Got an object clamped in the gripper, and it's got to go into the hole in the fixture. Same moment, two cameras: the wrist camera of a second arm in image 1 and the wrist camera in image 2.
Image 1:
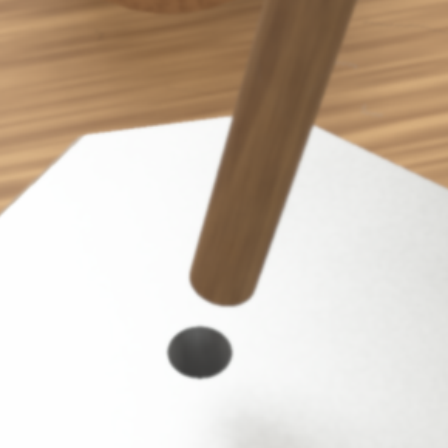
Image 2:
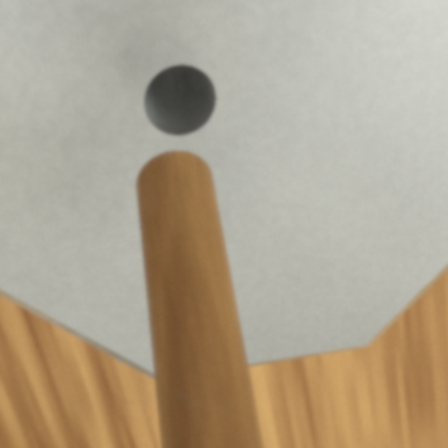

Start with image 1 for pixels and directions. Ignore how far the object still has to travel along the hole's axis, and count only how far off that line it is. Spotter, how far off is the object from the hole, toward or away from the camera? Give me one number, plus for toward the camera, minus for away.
+1.5 mm
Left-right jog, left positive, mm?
2.2 mm
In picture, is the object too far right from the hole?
Yes
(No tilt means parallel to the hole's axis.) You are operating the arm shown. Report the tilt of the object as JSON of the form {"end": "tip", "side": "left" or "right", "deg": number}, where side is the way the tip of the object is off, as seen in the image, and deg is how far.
{"end": "tip", "side": "left", "deg": 10}
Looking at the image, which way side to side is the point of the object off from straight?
Left
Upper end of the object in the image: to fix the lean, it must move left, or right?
left
